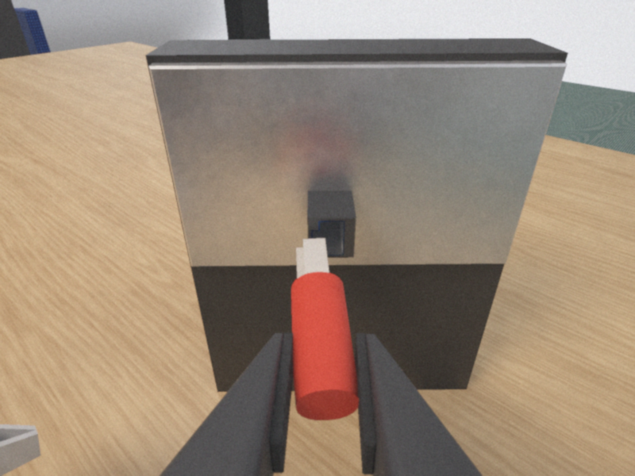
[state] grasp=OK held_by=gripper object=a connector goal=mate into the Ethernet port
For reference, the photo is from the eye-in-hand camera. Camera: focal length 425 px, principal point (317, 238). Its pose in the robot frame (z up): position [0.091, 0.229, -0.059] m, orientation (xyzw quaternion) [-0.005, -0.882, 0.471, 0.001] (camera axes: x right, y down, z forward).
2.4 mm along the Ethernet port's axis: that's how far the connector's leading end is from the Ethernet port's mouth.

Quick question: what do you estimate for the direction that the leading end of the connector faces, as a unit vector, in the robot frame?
[0.06, -0.99, 0.12]
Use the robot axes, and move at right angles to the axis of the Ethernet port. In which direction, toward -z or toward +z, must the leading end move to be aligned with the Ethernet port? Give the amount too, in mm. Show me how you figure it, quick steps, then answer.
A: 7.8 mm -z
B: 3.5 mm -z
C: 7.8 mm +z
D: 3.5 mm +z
Move to the right ≈ 5.5 mm, along [-1.00, 0.00, 0.03]
Move away from the viewer ≈ -3.3 mm, along [-0.03, 0.00, -1.00]
z: 5.5 × 0.03 + -3.3 × -1.0 = 3.5 mm
Answer: D
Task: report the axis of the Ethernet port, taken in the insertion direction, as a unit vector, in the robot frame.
[0.00, -1.00, 0.00]
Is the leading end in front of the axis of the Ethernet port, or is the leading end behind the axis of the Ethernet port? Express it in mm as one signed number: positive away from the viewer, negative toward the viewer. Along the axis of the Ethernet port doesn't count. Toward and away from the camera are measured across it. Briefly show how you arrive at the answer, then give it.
Leading end at (314, 252), Ethernet port at (331, 238)
Gap along the axis ≈ 2.4 mm
Pushed straight in, it lands at (314, 247)
Its miss has a component of 8.7 px away from the viewer
Scale that way ≈ 2.64 px/mm
Offset = 8.7 / 2.64 = 3.3 mm
Answer: 3.3
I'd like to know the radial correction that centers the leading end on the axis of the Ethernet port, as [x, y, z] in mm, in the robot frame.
[-5.4, 0.0, 3.5]
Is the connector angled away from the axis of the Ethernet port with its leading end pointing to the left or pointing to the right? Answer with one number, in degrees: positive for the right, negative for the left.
-3
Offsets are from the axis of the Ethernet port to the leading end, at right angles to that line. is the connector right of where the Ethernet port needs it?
no
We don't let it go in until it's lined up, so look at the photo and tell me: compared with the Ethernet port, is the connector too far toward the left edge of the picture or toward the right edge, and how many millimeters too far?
Toward the left edge, 5.5 mm
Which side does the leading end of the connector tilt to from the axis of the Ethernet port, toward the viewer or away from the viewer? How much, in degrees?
Toward, 7°
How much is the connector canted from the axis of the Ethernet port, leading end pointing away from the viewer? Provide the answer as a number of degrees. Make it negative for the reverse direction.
-7
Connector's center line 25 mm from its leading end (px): (319, 316)
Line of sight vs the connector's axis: 43°
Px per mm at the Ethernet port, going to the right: 3.2
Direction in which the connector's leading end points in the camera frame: [-0.07, -0.65, 0.76]
